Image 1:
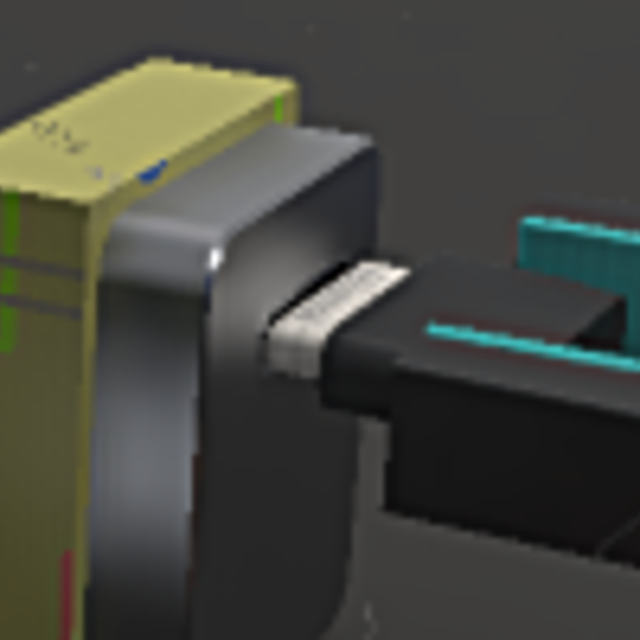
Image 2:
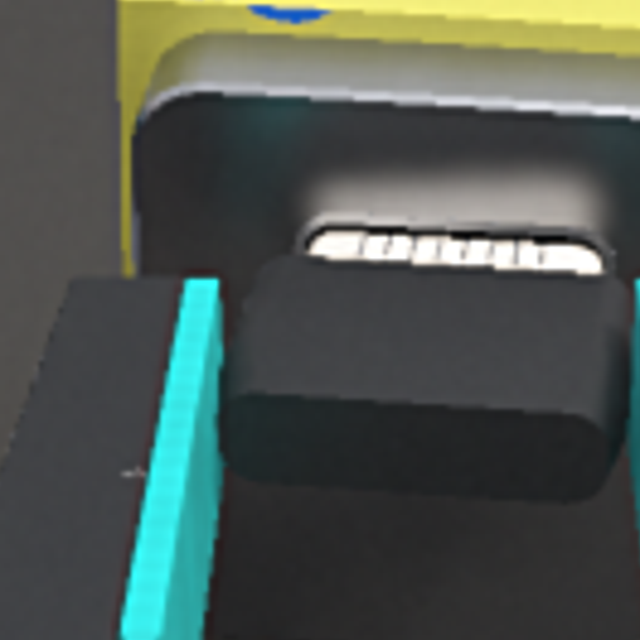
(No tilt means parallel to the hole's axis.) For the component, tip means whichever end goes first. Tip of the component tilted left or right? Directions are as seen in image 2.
Right
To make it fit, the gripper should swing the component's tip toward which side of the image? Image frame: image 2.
Left
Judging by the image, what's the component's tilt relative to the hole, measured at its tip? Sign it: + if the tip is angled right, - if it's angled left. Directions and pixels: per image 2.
5°
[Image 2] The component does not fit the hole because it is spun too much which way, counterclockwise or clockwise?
counterclockwise
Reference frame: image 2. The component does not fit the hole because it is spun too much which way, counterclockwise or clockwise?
counterclockwise
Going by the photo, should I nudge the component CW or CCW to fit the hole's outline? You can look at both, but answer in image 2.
Nudge it 3° CW.
